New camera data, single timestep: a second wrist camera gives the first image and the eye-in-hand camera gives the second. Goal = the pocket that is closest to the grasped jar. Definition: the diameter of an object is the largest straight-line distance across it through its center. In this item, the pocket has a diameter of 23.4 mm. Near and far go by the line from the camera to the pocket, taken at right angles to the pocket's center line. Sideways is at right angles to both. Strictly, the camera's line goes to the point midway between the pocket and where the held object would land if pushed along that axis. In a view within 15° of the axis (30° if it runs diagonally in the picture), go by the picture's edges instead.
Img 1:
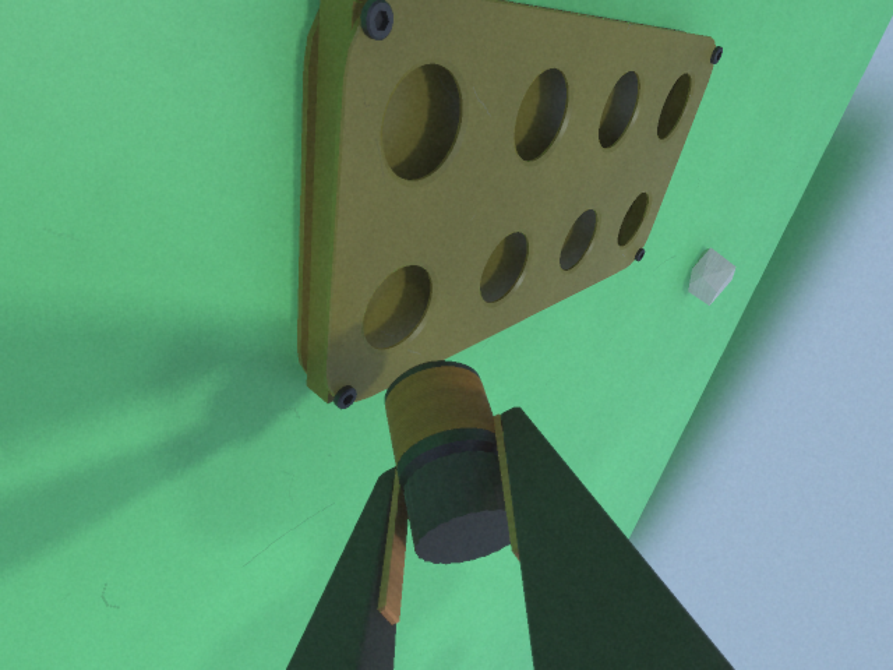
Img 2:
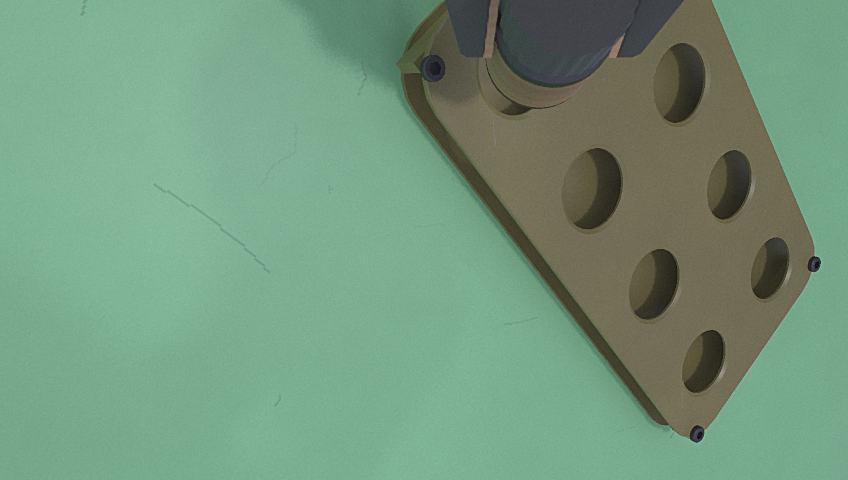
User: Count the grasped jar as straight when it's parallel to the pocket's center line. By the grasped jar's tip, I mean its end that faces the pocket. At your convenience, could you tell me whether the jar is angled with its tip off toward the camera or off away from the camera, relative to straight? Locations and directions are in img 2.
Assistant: Away
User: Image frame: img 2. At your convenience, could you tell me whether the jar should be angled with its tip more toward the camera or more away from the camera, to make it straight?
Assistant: Toward
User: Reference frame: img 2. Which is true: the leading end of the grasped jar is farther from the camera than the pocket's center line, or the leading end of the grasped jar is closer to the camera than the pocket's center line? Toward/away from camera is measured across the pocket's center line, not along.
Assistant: closer
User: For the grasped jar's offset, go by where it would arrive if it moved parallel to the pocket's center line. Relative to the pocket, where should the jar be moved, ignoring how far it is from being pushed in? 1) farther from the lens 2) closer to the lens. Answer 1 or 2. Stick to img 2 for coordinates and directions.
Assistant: 1
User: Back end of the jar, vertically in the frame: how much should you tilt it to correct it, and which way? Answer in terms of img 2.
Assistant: 16°, down
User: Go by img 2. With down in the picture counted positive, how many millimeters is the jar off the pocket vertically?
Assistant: -1.7 mm
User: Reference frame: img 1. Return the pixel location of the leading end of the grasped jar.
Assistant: (431, 387)
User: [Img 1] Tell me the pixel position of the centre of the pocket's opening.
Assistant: (401, 309)
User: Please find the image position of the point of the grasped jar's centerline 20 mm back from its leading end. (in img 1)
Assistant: (451, 463)
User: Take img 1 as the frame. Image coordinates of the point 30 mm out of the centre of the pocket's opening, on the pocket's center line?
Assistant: (495, 370)
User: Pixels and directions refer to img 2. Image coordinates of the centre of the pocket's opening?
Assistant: (518, 68)
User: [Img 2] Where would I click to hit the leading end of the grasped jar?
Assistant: (536, 60)
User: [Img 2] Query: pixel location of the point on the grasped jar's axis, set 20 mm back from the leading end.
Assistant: (554, 27)
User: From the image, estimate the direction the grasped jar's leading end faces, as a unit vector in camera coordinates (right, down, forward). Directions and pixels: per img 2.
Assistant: [0.00, 0.03, 1.00]
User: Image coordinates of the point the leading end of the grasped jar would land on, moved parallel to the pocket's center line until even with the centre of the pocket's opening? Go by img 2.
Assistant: (481, 62)
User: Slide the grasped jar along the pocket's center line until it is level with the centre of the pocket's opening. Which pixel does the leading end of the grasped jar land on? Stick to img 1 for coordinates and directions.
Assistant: (373, 345)
